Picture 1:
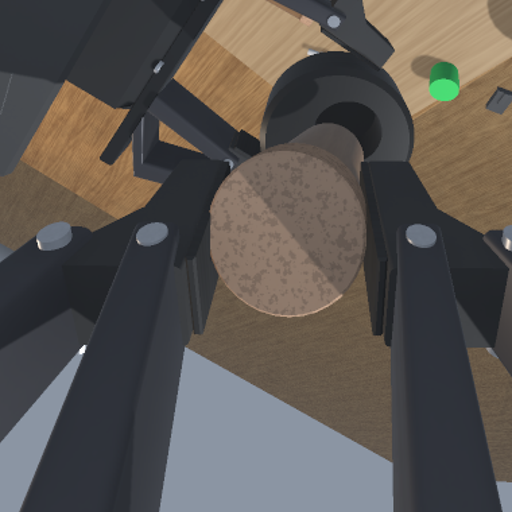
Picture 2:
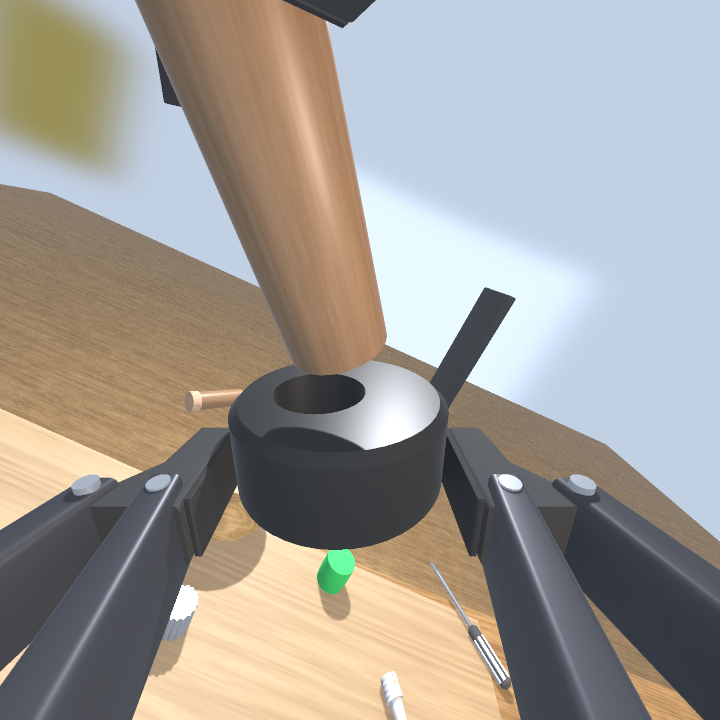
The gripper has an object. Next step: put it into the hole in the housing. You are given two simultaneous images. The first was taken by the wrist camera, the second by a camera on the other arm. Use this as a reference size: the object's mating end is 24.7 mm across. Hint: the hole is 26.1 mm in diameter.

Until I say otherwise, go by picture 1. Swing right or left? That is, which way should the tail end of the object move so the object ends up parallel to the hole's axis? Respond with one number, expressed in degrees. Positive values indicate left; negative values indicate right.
-5
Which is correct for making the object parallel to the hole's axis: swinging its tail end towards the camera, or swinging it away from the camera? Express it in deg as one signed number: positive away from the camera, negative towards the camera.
+21
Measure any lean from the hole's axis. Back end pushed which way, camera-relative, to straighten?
Away from the camera.
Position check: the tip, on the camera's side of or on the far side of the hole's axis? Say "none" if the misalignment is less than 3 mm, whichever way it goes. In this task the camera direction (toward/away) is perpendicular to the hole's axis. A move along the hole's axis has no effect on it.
none
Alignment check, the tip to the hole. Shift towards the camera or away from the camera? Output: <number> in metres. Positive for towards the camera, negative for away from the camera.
+0.0007
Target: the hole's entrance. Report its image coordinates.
(347, 133)
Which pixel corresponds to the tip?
(327, 159)
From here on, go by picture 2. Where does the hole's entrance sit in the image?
(319, 390)
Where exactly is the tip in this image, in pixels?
(338, 341)
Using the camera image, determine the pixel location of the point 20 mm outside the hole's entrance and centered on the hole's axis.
(317, 322)
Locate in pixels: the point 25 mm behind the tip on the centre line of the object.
(308, 244)
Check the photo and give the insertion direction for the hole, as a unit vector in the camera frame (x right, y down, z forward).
[0.00, 0.95, 0.33]
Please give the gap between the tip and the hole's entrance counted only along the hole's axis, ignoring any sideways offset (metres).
0.0163
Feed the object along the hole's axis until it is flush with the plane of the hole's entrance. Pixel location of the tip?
(339, 400)
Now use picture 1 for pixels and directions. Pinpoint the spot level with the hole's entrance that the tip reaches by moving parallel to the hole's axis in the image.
(326, 136)
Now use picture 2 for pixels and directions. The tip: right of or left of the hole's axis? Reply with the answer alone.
right
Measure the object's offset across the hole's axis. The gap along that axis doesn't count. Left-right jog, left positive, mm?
5.3 mm
